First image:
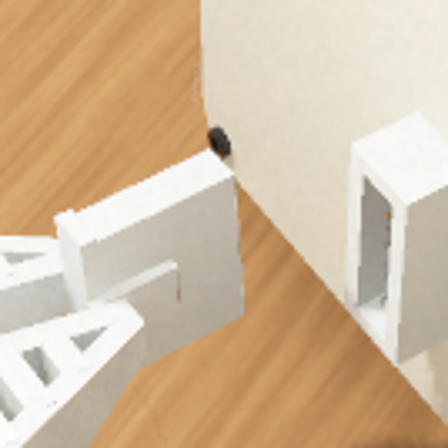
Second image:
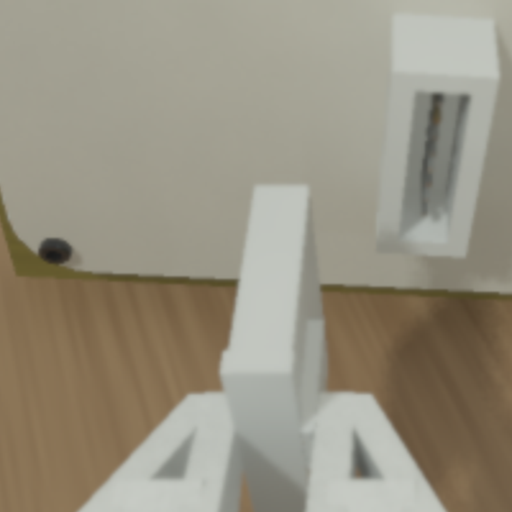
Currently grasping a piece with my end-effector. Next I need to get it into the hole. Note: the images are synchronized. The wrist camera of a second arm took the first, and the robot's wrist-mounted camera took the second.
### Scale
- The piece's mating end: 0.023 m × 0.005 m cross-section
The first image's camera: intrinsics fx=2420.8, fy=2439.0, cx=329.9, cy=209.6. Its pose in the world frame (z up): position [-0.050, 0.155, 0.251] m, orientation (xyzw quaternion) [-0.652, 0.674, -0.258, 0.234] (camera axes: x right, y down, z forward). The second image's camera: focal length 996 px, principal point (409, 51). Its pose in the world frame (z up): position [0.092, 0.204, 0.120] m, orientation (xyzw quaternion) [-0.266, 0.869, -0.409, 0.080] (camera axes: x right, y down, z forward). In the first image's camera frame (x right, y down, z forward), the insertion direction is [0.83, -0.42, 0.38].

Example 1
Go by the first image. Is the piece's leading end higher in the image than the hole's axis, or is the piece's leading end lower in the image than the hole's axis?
Higher
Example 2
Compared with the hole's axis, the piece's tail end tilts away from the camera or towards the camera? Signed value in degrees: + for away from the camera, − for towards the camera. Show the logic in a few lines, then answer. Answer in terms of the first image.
Leading end at (229, 232)
20 mm back along its center line: (79, 308)
If it were straight, that would be at (79, 308)
The difference has a component of 0.0 px away from the camera
At about 2.49 px/mm, that's 0.0 / 2.49 = 0.0 mm
Its tail end leans asin(0.0 / 20) = 0° that way
Answer: 0
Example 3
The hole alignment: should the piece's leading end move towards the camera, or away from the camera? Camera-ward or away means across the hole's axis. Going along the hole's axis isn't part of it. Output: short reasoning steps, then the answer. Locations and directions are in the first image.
The first image: leading end at (229, 232), hole at (374, 258)
The second image: leading end at (292, 259), hole at (432, 172)
Let g be the gap along the axis, d the offset away from the first image's camera, and s the offset downward in the first image
s ≈ -10.1 mm
In the first image it looks 13.4 mm out along the axis: 0.92 g + 0.39 d + 0.01 s = 13.4
In the second image it looks -14.2 mm across the axis (right is positive): -0.65 d + 0.76 s = -14.2
Solving: g = 10.4 mm, d = 10.0 mm
Answer: Towards
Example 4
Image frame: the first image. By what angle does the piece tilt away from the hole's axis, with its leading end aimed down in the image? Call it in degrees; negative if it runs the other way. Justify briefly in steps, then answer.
Leading end at (229, 232)
20 mm back along its center line: (79, 308)
If it were straight, that would be at (79, 308)
The difference has a component of 0.0 px down in the image
At about 8.97 px/mm, that's 0.0 / 8.97 = 0.0 mm
Its tail end leans asin(0.0 / 20) = 0° that way
Answer: 0
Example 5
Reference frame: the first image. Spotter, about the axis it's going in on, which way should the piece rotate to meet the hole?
Clockwise
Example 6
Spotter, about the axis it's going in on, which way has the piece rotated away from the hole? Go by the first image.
Counterclockwise
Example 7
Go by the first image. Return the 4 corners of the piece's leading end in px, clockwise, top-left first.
(212, 147), (235, 173), (246, 313), (224, 288)
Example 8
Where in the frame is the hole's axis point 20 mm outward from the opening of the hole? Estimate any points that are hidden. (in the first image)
(224, 336)
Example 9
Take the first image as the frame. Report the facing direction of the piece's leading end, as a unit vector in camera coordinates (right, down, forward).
[0.83, -0.42, 0.38]
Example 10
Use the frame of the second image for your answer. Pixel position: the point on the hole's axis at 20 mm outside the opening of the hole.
(435, 334)
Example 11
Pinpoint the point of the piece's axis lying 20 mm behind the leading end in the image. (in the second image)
(271, 450)
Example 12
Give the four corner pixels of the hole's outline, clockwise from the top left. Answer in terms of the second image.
(414, 90), (471, 94), (447, 243), (397, 240)
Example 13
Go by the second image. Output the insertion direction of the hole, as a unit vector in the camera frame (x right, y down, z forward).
[0.00, -0.65, 0.76]
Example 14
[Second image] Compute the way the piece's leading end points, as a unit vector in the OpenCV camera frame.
[0.00, -0.65, 0.76]
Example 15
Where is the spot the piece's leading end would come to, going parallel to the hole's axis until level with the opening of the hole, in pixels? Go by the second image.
(301, 181)
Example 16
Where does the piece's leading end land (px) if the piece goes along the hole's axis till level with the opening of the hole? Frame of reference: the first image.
(304, 195)
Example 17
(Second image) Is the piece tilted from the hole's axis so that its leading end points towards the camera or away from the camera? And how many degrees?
0 degrees
